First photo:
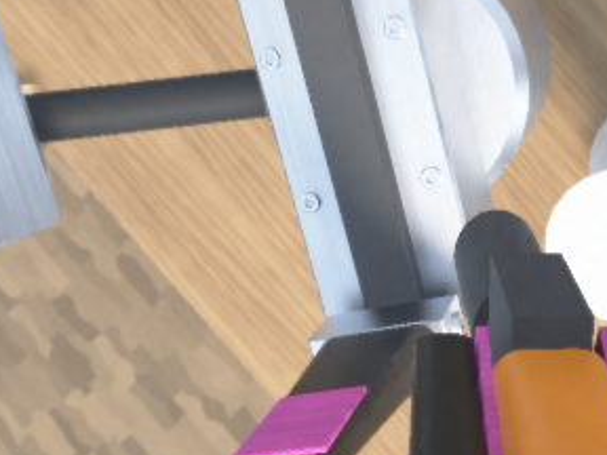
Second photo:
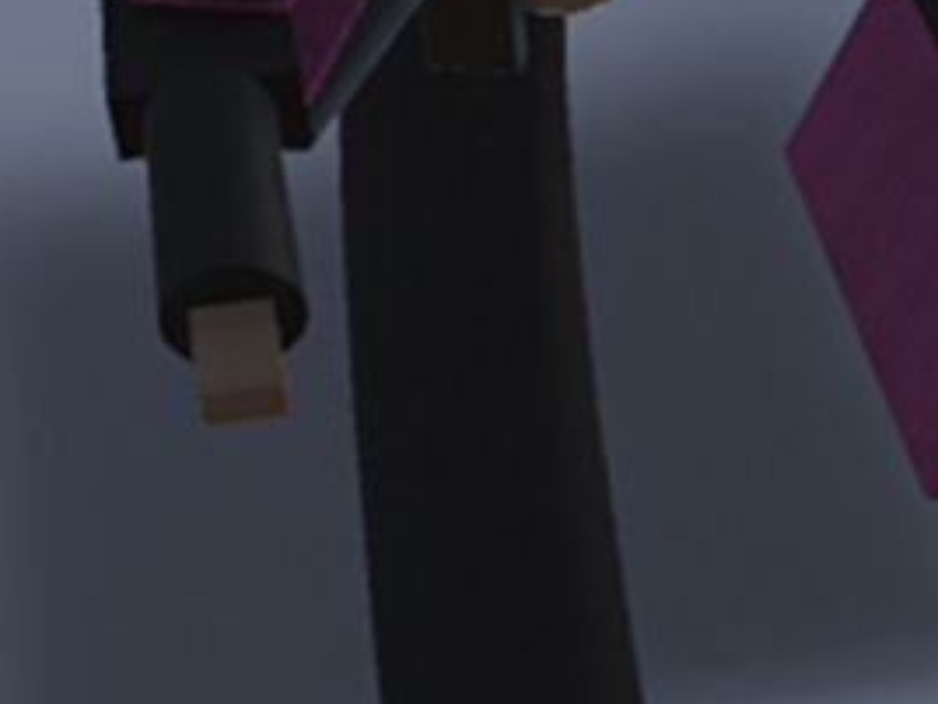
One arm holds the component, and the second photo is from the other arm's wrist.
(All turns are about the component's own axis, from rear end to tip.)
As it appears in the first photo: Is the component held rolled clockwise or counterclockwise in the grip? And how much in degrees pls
counterclockwise, 1°
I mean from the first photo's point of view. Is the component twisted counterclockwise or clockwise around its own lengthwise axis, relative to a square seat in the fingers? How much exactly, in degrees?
counterclockwise, 1°
